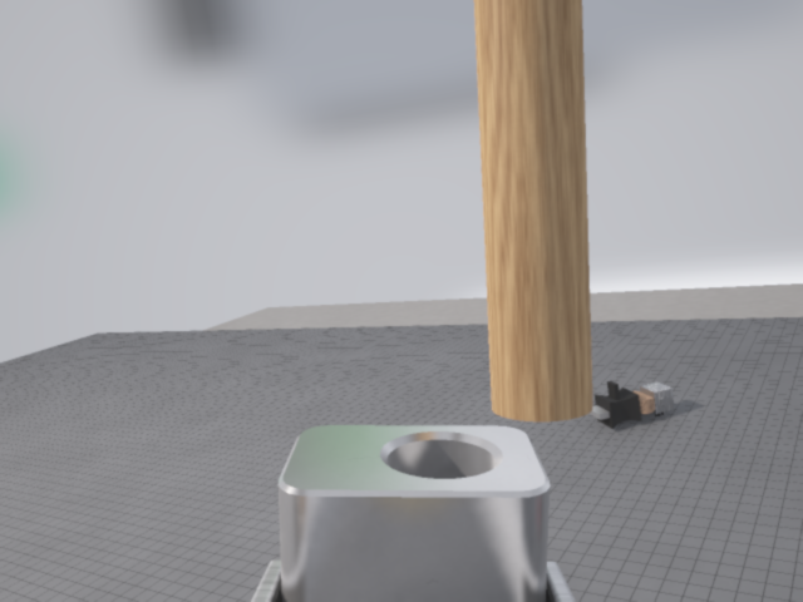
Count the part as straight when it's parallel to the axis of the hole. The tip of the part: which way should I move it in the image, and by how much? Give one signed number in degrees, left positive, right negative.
4°

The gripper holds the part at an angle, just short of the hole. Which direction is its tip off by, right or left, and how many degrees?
Right, 4 degrees

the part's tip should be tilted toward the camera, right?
no

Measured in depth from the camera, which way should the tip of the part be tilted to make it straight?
Away from the camera

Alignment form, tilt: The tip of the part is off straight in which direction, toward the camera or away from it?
The tip is off straight by 3° toward the camera.

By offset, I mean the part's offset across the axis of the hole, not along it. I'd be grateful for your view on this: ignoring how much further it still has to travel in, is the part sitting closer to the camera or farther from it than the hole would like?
closer

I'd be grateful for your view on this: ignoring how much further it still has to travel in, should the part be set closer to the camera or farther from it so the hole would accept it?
farther

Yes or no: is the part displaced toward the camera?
Yes

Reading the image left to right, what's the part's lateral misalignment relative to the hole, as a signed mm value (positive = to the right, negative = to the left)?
+17 mm
